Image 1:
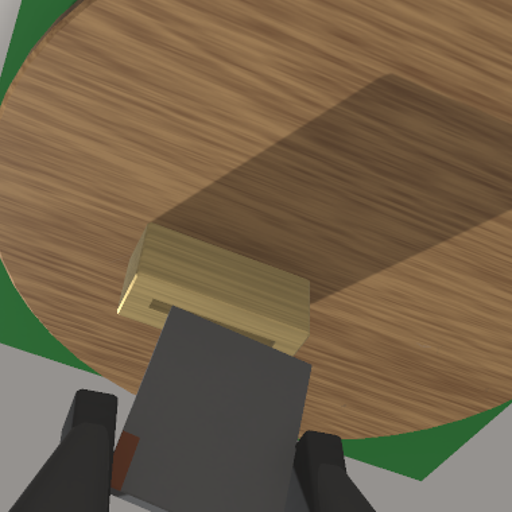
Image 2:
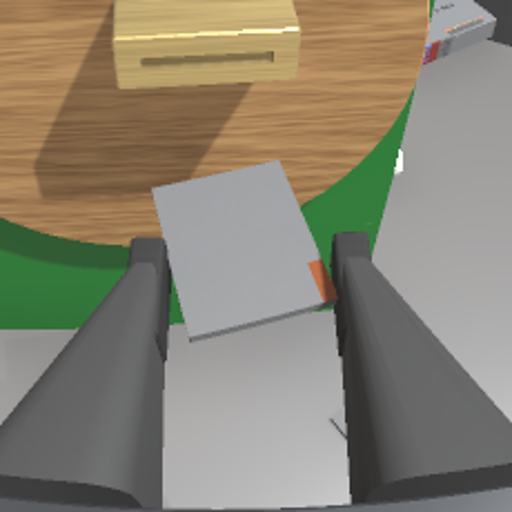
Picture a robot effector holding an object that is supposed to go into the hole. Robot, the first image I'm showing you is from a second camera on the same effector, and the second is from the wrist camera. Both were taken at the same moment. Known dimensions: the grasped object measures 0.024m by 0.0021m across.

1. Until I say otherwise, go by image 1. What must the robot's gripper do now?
Tilt the object's tail end 9 degrees right, pivoting on its leading end. Twist it 4 degrees clockwise, as seen from its tail end. Shift the object 4.9 mm left and 14.8 mm away from the camera. Then push it straight in.
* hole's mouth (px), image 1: [212, 324]
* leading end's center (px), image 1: [240, 337]
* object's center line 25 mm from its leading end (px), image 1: [200, 475]
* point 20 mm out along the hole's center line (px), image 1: [201, 416]
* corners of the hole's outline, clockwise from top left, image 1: [153, 298], [276, 341], [270, 350], [148, 307]
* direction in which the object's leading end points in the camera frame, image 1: [0.25, -0.60, 0.76]
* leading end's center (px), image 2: [216, 177]
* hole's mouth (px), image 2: [207, 60]
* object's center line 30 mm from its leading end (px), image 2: [261, 311]
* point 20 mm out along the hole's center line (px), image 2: [217, 138]
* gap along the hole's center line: 14.9 mm
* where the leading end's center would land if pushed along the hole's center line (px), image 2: [209, 121]
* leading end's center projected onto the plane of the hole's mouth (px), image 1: [246, 271]
